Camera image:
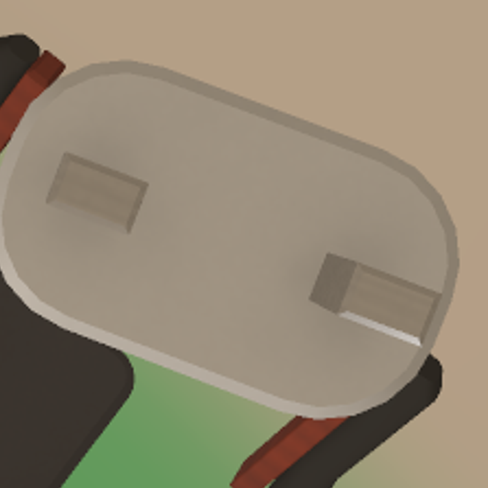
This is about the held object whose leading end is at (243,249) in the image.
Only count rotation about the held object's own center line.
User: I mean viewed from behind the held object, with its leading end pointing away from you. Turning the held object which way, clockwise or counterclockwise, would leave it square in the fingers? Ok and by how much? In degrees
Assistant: 18° counterclockwise
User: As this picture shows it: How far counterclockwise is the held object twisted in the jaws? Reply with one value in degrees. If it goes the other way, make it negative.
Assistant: 18
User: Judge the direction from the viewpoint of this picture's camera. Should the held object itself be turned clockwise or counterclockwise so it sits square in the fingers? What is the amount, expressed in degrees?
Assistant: 18° clockwise
